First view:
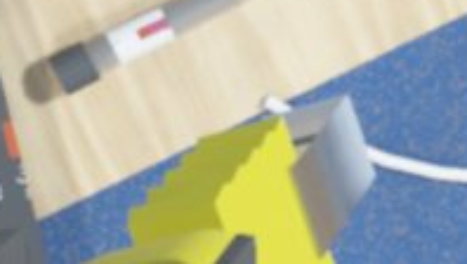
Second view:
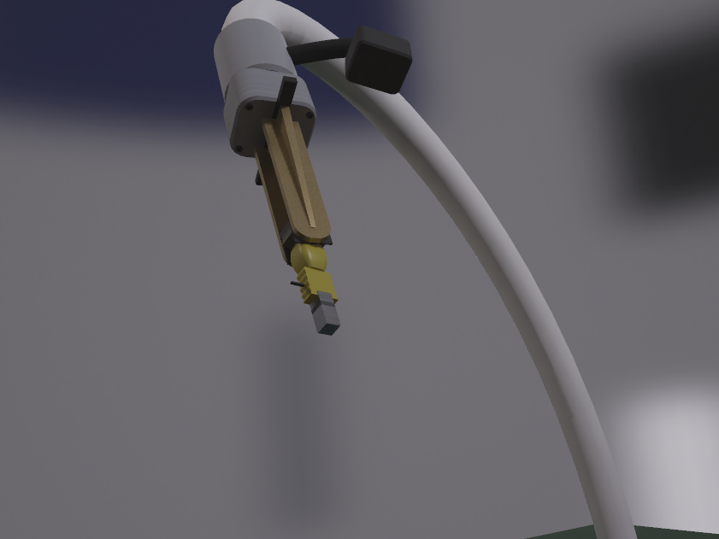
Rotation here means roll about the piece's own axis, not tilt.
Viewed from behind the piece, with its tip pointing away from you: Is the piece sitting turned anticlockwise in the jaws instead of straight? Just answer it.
yes
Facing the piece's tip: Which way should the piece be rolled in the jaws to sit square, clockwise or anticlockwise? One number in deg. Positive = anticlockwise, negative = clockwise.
16.2
